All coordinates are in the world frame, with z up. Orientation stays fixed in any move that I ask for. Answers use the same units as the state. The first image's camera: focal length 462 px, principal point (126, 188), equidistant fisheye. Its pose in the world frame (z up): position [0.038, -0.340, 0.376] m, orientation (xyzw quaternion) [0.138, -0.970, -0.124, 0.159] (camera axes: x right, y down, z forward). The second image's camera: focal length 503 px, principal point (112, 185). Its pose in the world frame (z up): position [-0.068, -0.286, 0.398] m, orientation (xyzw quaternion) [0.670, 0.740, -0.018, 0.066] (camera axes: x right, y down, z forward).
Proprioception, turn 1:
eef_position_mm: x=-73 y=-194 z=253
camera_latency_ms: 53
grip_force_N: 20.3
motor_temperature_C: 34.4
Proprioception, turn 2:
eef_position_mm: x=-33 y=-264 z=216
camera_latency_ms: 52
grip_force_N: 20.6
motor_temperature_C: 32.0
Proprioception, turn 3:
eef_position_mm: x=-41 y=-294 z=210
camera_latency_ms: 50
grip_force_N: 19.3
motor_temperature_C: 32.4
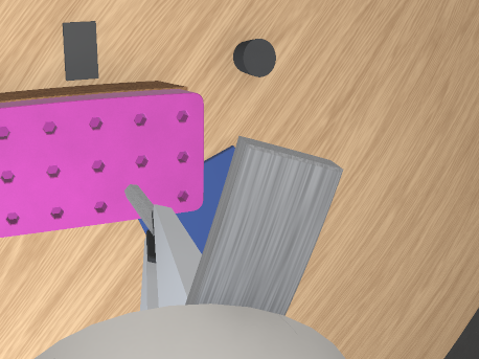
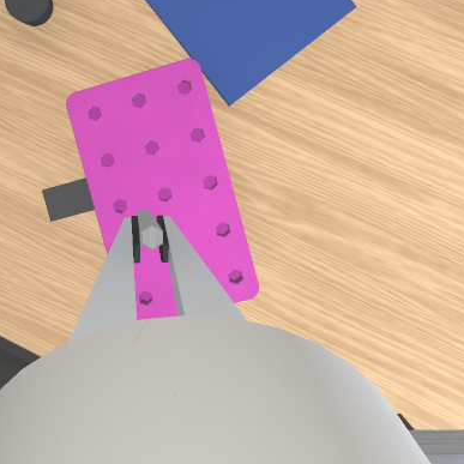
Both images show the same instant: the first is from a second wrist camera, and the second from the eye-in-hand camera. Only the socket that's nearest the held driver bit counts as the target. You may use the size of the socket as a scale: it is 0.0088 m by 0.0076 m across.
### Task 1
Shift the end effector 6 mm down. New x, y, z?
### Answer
x=-41 y=-294 z=204
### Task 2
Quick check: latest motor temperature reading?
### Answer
32.4 C
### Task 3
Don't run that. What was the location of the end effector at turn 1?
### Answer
x=-73 y=-194 z=253
